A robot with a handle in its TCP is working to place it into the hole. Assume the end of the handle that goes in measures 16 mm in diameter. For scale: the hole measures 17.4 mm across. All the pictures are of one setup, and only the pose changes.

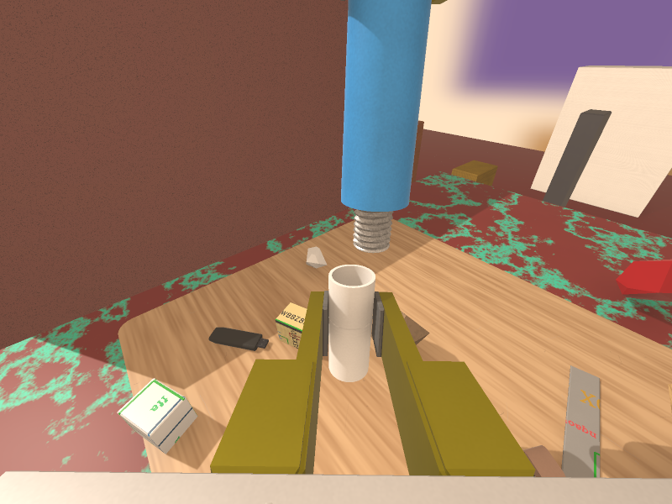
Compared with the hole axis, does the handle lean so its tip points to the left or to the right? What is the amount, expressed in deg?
0°
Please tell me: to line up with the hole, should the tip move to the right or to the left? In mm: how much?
Left, 7.5 mm
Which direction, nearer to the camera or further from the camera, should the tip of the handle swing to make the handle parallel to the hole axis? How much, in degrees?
Nearer, 2°

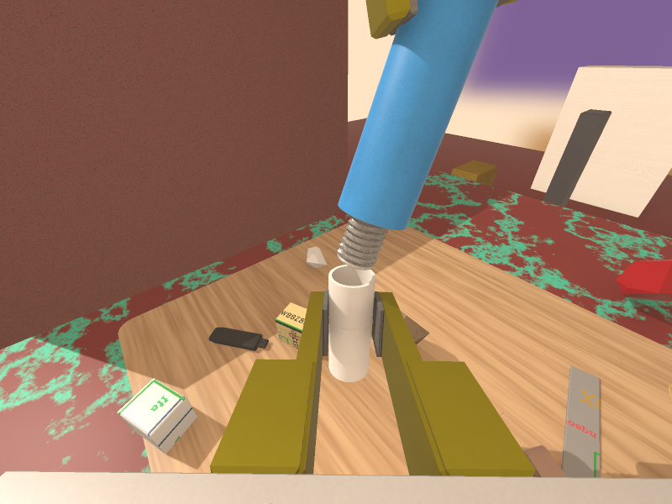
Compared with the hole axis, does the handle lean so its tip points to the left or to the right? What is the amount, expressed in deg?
Left, 16°
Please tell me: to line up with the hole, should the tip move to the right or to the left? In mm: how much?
Left, 1.1 mm
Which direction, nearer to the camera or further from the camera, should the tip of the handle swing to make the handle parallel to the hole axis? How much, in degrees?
Further, 3°

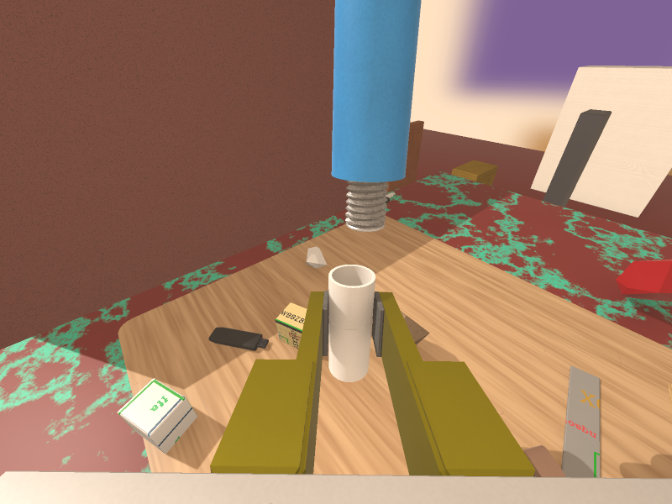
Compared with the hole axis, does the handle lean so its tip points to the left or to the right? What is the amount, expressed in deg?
0°
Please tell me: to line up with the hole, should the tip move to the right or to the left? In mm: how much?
Left, 4.4 mm
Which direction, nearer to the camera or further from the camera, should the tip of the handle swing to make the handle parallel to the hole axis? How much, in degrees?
0°

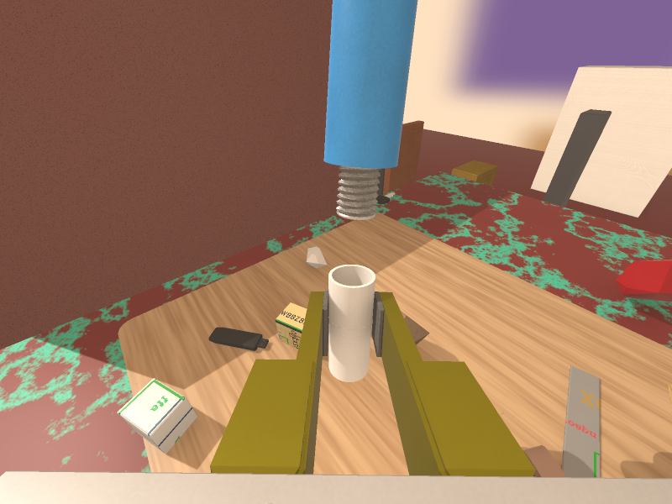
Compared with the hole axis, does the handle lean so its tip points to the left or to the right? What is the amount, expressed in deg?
Left, 3°
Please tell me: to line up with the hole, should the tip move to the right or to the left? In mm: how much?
Left, 0.6 mm
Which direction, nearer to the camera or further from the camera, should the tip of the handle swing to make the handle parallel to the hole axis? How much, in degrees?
Further, 1°

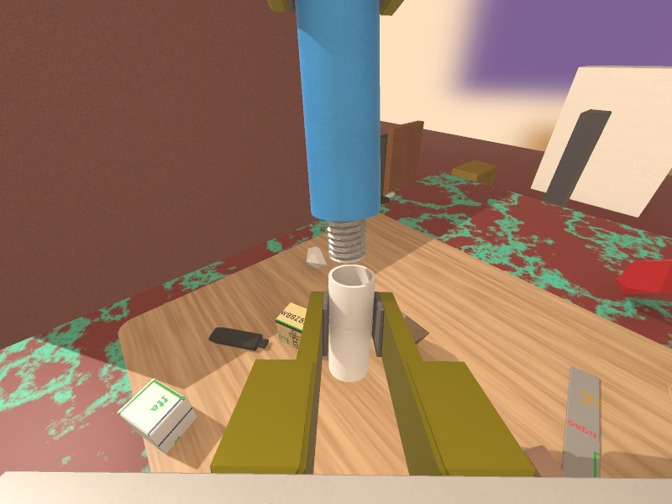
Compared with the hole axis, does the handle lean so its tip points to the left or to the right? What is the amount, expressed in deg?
Right, 4°
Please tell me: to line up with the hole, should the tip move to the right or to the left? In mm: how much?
Right, 2.2 mm
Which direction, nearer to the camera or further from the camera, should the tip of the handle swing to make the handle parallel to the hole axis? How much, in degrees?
0°
